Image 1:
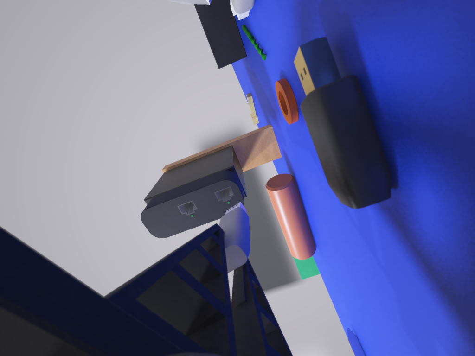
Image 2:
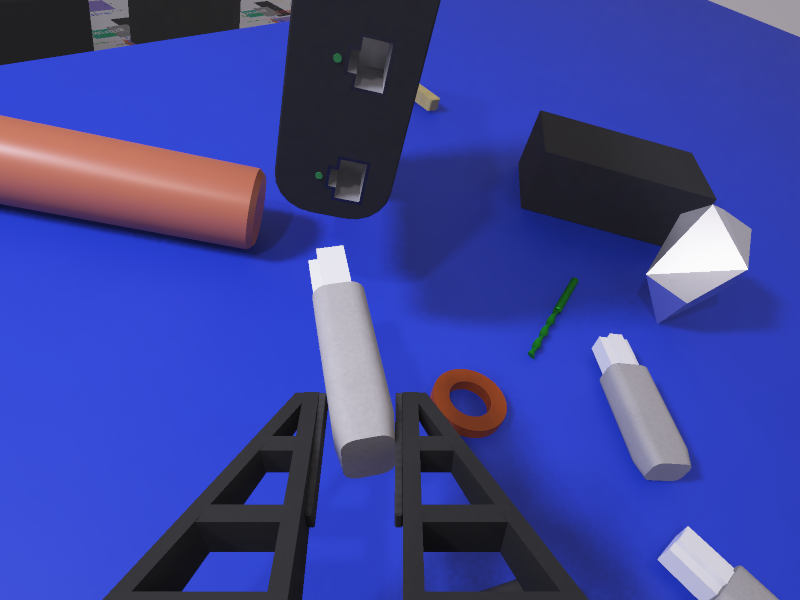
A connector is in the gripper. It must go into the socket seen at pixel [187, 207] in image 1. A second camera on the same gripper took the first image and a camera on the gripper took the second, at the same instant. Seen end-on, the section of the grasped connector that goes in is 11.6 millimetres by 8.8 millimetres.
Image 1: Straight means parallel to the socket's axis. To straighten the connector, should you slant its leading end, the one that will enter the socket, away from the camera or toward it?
toward
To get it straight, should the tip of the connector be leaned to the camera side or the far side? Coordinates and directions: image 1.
Lean it 10.2° to the camera side.
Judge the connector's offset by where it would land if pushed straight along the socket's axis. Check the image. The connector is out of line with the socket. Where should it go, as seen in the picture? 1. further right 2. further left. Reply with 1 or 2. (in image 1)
2
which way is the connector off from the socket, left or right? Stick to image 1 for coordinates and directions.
right
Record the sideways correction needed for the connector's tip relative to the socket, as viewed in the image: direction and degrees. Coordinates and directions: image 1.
Left, 6.6°
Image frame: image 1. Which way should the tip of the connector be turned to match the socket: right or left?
Left
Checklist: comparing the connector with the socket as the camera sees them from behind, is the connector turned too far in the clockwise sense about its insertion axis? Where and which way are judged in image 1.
No
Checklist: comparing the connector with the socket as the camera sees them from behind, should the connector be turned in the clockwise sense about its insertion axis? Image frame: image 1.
Yes
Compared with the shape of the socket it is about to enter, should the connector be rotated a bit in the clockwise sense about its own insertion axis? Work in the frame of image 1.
Yes
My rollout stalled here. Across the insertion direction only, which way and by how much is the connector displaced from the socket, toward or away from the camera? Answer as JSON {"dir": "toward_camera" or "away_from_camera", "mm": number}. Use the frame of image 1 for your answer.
{"dir": "toward_camera", "mm": 20.1}
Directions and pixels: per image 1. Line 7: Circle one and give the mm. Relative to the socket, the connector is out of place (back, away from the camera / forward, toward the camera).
Forward, toward the camera, 20.1 mm
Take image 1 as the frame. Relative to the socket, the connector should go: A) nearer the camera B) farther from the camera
B
